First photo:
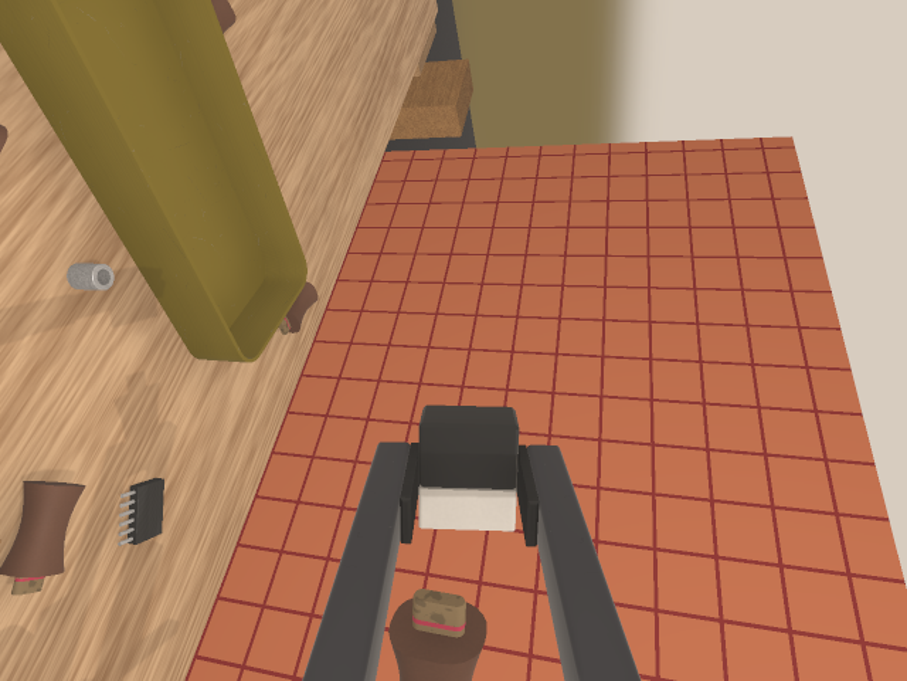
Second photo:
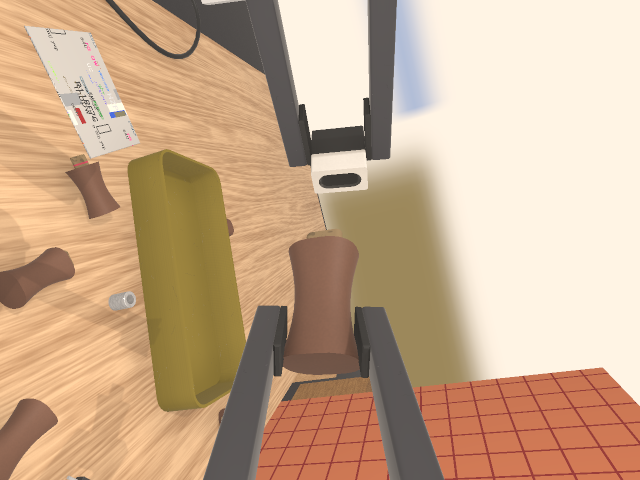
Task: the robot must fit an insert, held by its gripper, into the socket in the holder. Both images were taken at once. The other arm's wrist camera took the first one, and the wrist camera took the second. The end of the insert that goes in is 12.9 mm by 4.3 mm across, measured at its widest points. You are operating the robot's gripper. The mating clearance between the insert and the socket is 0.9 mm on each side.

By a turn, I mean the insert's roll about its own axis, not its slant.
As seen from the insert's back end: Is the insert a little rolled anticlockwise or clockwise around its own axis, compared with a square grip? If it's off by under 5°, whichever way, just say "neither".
anticlockwise
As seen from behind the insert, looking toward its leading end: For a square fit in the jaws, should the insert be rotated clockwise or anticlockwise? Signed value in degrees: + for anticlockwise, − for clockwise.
-18.1
